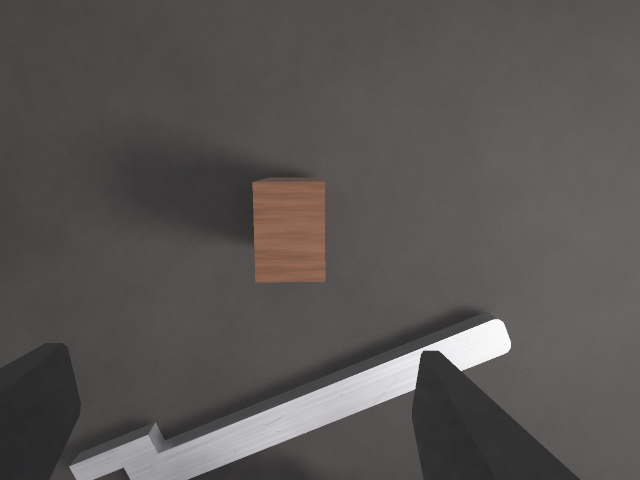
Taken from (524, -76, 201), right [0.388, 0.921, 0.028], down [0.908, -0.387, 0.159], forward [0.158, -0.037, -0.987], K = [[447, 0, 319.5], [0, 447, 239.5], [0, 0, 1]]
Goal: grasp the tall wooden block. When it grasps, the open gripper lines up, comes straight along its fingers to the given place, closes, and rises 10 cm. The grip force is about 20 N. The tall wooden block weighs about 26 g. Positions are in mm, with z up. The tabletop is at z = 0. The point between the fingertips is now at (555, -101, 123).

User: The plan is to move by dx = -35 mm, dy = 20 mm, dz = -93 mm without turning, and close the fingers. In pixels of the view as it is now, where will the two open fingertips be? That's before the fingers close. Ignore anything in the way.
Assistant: (205, 161) and (373, 167)

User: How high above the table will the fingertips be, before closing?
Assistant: 29 mm

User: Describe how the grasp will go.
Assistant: It's held firmly, and lifts cleanly.

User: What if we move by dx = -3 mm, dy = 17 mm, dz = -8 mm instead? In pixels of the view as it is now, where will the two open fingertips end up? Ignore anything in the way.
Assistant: (163, 314) and (478, 321)

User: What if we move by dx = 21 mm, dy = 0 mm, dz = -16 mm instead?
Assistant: (154, 425) and (432, 429)

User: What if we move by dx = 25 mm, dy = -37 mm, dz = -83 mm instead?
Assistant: (130, 368) and (297, 371)

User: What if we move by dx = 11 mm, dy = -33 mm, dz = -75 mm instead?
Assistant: (113, 339) and (291, 343)

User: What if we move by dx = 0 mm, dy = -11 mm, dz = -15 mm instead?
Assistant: (65, 363) and (353, 368)

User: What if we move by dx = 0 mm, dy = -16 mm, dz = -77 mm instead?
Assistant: (146, 292) and (324, 296)
